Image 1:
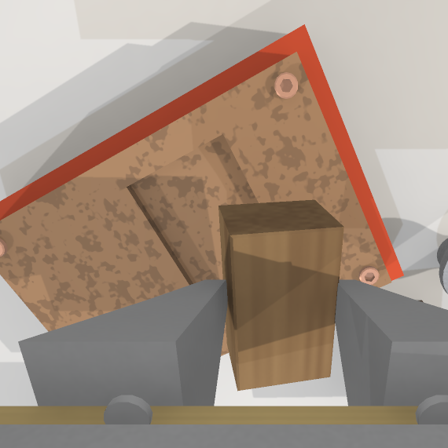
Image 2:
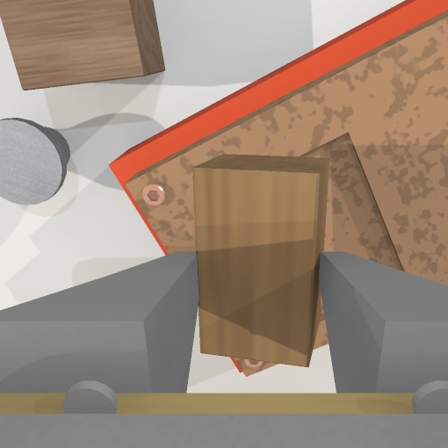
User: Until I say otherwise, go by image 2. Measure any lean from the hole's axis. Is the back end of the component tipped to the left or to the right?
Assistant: left
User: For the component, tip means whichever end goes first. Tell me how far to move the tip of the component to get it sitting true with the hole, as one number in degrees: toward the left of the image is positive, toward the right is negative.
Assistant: 12°
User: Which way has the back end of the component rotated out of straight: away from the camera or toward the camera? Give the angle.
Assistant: Toward the camera, 7°
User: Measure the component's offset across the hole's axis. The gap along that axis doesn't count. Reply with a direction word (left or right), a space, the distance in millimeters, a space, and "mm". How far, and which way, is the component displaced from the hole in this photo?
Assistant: left 13.0 mm
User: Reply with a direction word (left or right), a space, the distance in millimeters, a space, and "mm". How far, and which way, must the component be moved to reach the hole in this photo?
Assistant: right 13.0 mm
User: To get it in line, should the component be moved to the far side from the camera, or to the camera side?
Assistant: To the far side from the camera, 9.2 mm.
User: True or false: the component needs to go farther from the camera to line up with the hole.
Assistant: True
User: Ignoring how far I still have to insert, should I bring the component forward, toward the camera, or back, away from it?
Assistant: I should bring it back.
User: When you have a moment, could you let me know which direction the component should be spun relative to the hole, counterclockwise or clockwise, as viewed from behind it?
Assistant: Counterclockwise
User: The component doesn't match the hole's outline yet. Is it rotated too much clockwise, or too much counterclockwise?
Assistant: It's rotated too much clockwise.
